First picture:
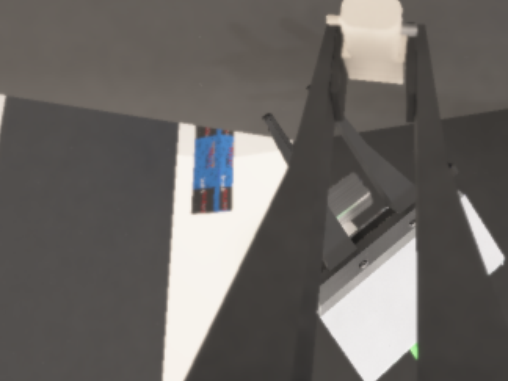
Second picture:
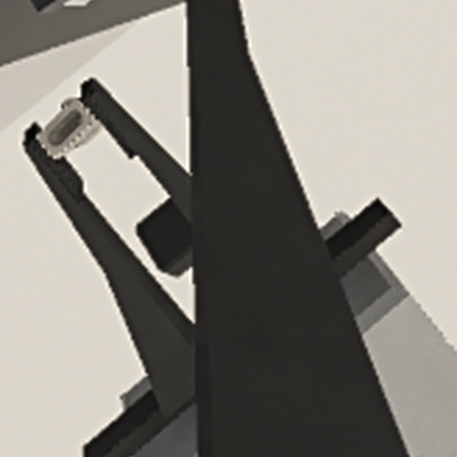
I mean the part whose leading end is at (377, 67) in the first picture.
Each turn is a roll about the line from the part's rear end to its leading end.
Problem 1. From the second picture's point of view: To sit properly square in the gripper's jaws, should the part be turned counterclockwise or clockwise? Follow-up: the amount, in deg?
Clockwise, 5 degrees
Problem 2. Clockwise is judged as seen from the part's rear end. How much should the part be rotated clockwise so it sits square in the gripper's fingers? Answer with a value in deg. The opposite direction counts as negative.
-5
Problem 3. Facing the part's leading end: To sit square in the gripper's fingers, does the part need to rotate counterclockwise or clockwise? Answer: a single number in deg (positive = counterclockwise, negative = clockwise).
-5
